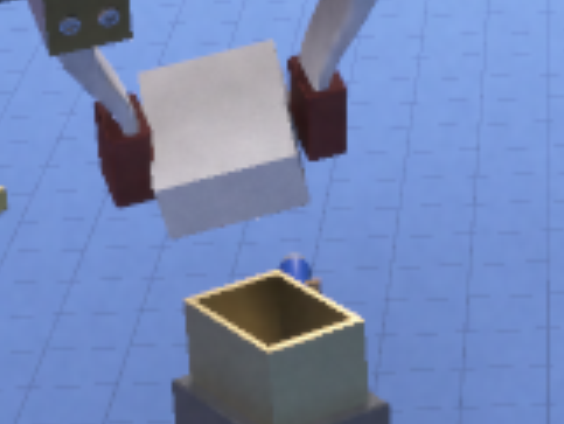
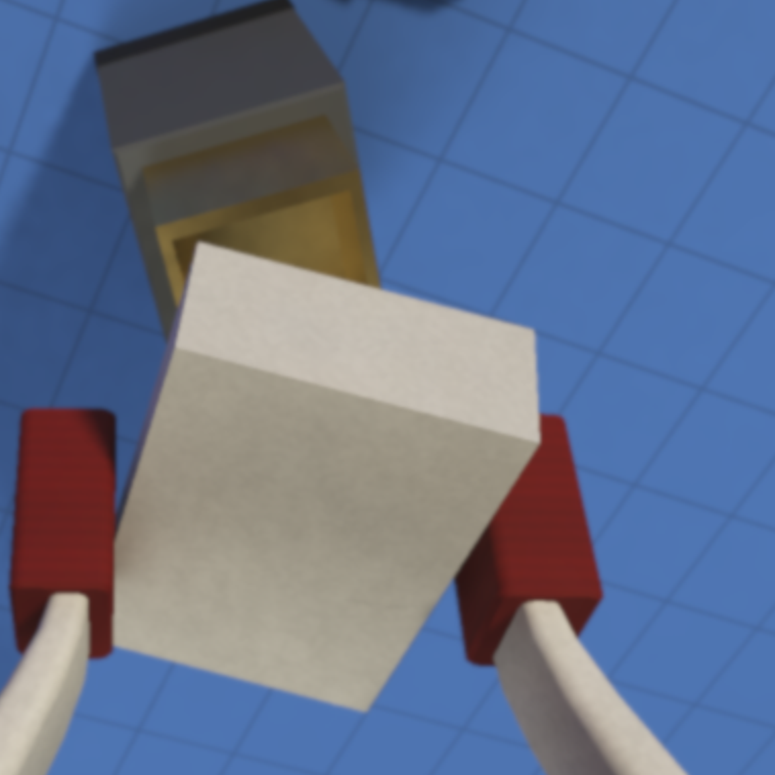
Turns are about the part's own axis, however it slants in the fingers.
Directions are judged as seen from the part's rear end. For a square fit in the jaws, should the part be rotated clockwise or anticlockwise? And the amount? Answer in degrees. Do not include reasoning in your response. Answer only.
anticlockwise, 11°
